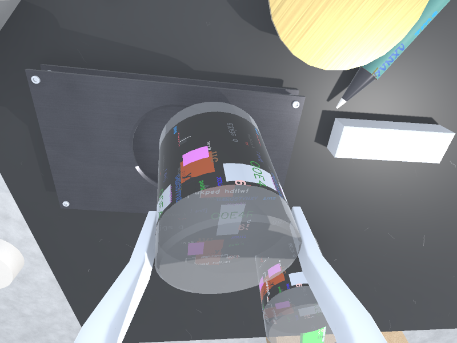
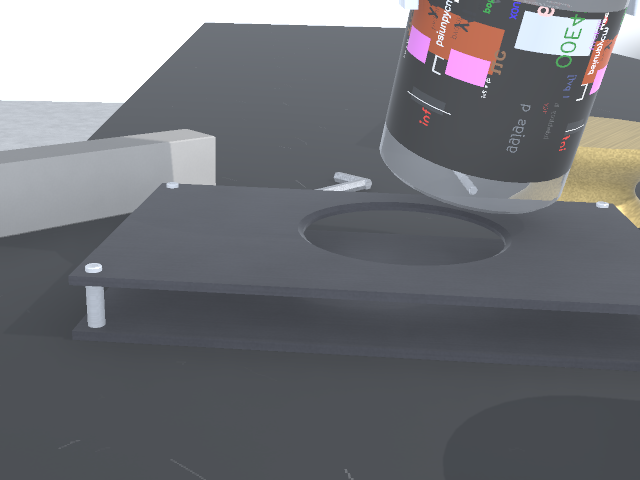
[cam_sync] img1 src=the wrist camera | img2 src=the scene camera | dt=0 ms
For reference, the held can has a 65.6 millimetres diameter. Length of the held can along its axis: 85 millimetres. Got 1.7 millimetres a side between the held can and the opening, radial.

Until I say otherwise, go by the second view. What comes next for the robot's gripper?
Tilt the held can's rear end 9.6 deg left and 11.8 deg away from the camera, pivoting on its leading end. Shift the held can 21.0 mm left and 19.1 mm towards the camera. Then push it straight in.
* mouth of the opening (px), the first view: [179, 152]
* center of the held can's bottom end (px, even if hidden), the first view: [210, 144]
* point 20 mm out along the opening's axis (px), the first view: [175, 166]
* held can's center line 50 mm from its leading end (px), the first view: [220, 203]
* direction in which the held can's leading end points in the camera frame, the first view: [-0.15, -0.69, 0.71]
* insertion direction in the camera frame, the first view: [-0.03, -0.51, 0.86]
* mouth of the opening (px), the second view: [403, 229]
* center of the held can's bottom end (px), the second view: [468, 170]
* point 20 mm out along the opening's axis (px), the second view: [407, 173]
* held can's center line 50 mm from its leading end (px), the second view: [507, 33]
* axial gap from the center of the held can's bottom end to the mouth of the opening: 18.1 mm
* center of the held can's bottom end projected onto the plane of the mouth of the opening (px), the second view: [464, 219]
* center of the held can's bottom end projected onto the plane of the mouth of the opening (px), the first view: [211, 133]

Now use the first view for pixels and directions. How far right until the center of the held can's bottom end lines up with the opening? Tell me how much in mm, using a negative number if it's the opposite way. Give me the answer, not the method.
-20.4

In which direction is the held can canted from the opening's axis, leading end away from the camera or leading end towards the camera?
towards

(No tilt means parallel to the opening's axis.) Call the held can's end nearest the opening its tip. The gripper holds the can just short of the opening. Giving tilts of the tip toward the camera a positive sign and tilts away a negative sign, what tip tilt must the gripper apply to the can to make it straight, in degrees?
-11.5°

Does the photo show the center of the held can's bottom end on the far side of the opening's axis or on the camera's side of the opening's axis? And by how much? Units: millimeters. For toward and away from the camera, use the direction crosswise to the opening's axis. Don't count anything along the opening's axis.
camera's side, 19.8 mm

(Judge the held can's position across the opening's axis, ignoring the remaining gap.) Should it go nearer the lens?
No
